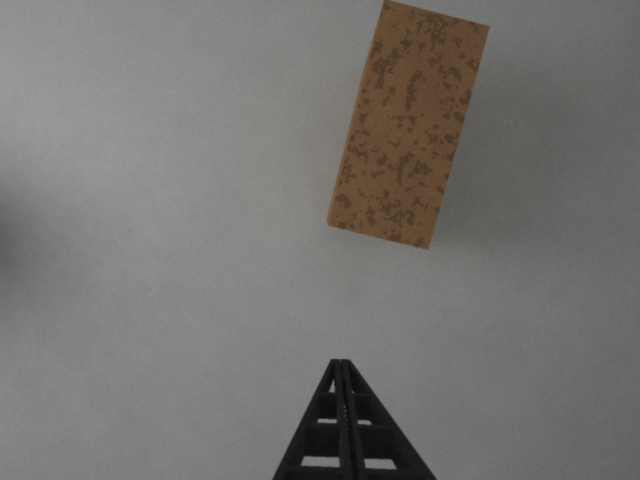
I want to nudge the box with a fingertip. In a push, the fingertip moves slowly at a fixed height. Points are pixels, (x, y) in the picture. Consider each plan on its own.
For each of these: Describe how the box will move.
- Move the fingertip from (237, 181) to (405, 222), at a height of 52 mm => It slides, and turns counterclockwise by about 40° (seen from above).
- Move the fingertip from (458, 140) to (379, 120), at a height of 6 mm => It slides, and turns counterclockwise by about 45° (seen from above).
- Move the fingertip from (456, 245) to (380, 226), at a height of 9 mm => It slides, and turns clockwise by about 25° (seen from above).
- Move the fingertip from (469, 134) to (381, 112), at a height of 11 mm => It slides, and turns counterclockwise by about 45° (seen from above).
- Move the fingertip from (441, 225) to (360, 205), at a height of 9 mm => It slides, and turns clockwise by about 40° (seen from above).
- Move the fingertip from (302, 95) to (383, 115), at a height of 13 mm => It slides, and turns clockwise by about 30° (seen from above).
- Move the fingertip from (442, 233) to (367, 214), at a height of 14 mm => It slides, and turns clockwise by about 35° (seen from above).
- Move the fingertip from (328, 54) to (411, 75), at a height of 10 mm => It slides, and turns clockwise by about 35° (seen from above).
